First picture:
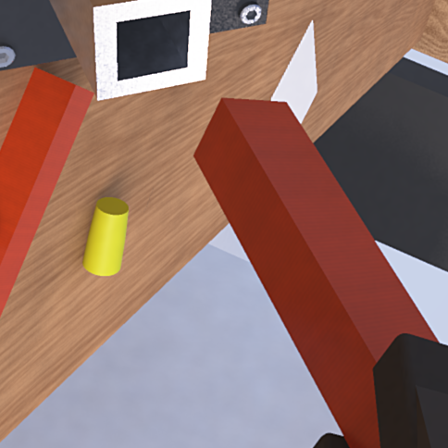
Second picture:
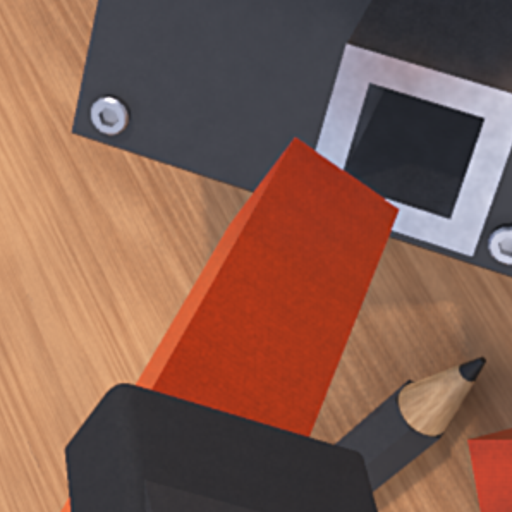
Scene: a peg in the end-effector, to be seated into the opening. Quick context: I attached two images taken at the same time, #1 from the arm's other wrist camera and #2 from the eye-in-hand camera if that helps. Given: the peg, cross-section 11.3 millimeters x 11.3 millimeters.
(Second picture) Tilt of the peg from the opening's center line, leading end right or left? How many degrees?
0°
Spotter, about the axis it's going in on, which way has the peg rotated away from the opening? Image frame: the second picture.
Clockwise
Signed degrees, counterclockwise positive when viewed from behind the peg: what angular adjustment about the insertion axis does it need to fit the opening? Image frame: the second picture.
+19
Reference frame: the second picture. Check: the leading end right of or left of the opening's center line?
Left
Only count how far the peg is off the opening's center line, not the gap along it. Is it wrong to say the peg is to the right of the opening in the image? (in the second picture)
Yes
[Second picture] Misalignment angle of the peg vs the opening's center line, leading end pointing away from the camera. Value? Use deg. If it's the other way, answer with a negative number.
0
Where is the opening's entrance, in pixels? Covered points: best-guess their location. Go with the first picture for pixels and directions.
(153, 46)
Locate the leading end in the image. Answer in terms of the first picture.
(239, 128)
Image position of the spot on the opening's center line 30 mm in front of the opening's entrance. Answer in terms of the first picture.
(229, 183)
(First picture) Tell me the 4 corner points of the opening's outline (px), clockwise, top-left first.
(115, 21), (191, 9), (187, 67), (117, 81)
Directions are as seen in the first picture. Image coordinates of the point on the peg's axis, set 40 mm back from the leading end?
(366, 344)
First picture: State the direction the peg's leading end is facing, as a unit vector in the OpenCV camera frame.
[-0.46, -0.74, 0.48]
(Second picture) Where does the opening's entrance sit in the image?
(410, 151)
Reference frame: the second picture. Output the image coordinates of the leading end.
(312, 217)
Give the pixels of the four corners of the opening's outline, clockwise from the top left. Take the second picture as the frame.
(369, 82), (485, 118), (450, 219), (338, 183)
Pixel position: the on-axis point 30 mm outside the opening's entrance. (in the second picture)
(353, 290)
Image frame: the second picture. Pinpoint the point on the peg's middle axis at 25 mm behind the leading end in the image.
(245, 353)
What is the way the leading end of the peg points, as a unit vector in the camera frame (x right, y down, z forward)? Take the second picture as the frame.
[0.35, -0.42, 0.84]
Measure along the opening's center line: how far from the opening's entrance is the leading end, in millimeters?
20.3 mm
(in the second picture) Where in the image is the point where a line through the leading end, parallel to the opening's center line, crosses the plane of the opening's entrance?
(355, 131)
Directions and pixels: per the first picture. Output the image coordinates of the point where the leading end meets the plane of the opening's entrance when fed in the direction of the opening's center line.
(188, 41)
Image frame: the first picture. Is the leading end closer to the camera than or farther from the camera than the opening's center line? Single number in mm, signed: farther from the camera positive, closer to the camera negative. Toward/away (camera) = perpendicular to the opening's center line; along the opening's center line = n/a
+2.7
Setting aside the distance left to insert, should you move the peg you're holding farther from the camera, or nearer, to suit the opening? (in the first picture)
Nearer
